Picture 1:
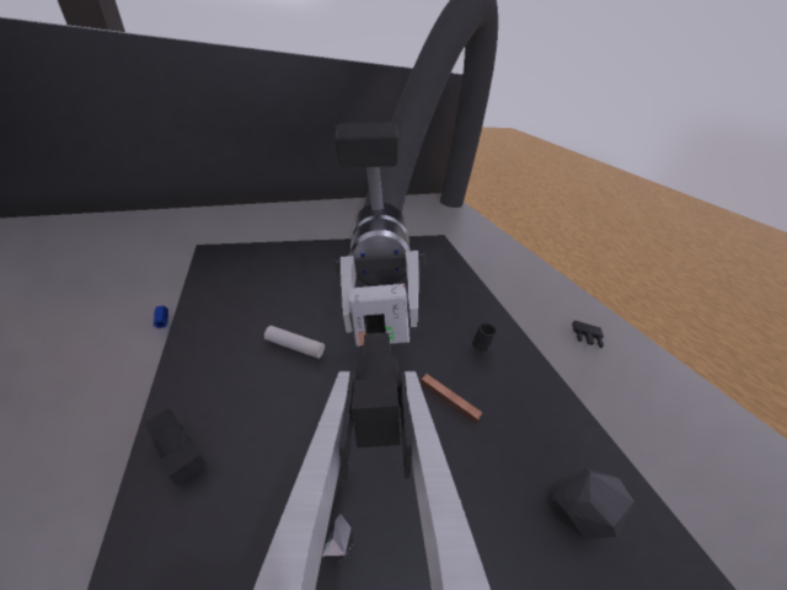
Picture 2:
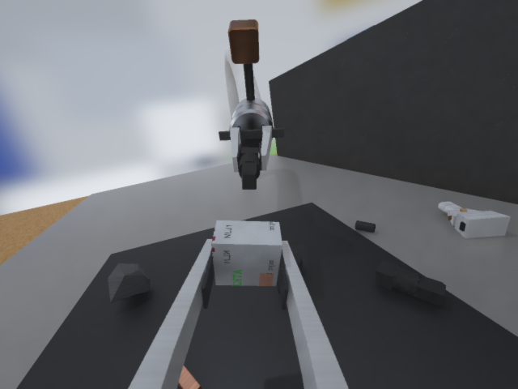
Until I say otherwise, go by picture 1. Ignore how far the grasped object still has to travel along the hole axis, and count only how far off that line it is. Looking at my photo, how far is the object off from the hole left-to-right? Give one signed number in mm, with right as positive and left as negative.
+2.2 mm
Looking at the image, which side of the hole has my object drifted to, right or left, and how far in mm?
Right, 2.2 mm
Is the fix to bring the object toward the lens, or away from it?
Away from the lens, 21.2 mm.
